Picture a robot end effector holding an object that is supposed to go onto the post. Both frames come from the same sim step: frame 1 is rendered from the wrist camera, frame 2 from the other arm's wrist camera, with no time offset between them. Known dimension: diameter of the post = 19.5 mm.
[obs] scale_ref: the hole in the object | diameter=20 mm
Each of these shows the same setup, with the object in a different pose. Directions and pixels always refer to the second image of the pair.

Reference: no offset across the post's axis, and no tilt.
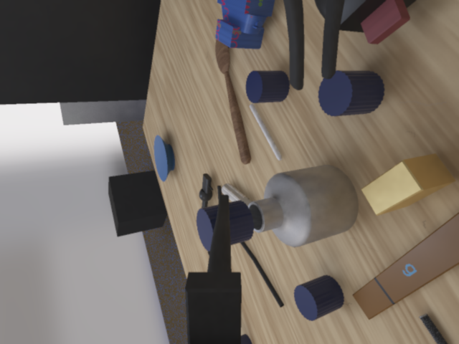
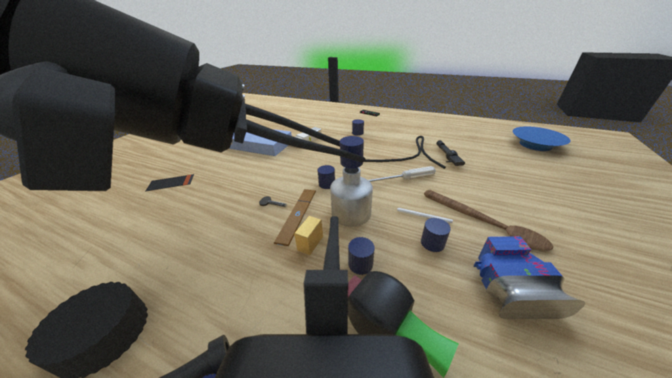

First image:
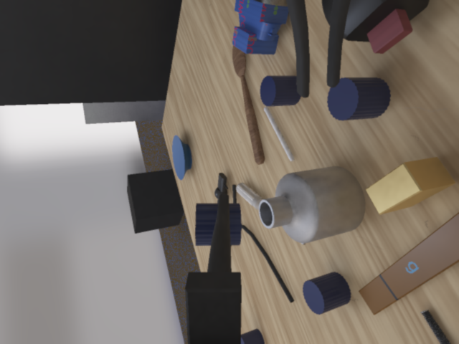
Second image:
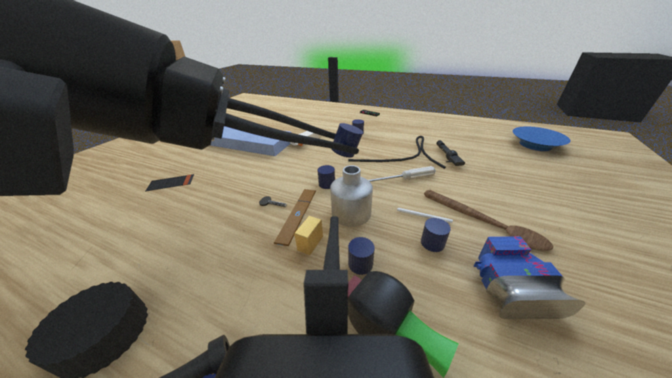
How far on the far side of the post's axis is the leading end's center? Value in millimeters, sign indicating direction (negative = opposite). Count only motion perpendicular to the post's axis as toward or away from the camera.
-7.0

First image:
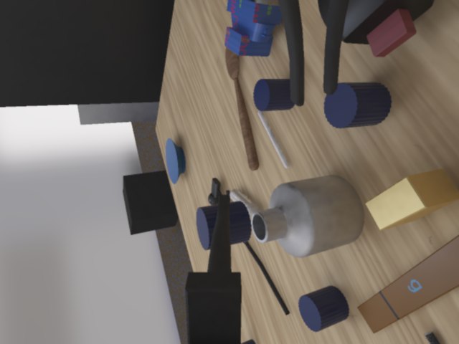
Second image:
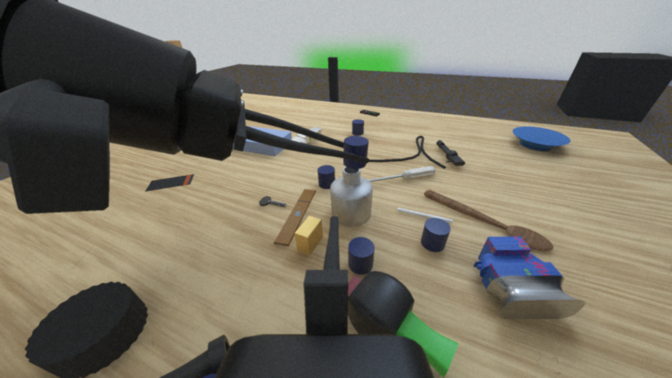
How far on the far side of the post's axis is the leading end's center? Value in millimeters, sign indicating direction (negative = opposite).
-5.2
